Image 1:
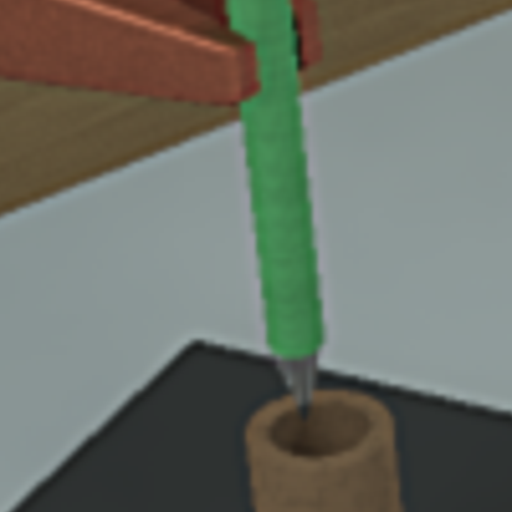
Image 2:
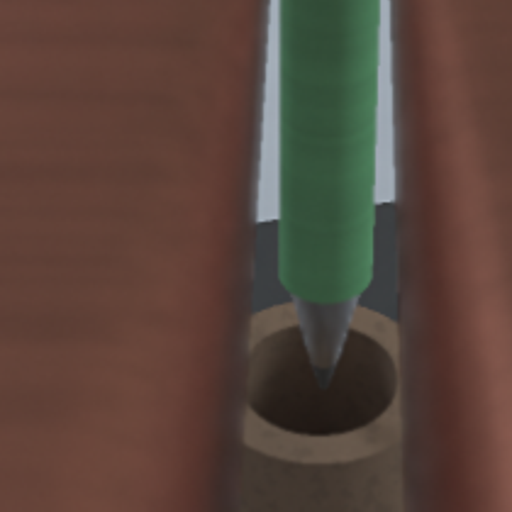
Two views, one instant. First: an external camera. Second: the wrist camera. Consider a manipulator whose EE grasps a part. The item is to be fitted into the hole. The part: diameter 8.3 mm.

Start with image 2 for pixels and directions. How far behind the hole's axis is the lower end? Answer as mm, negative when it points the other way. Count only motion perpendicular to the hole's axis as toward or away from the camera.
-2.4
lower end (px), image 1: (305, 418)
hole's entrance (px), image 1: (319, 429)
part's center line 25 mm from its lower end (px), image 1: (288, 272)
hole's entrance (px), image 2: (318, 377)
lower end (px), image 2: (323, 386)
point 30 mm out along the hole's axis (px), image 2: (322, 110)
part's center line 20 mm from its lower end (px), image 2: (326, 210)
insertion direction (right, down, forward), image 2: [-0.01, 0.90, 0.44]
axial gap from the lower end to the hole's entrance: 1.2 mm
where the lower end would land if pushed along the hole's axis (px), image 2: (323, 395)
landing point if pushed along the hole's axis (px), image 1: (305, 425)

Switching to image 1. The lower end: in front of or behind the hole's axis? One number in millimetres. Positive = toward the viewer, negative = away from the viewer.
-1.5

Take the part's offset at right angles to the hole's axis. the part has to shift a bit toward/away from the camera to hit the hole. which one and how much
toward, 1.5 mm
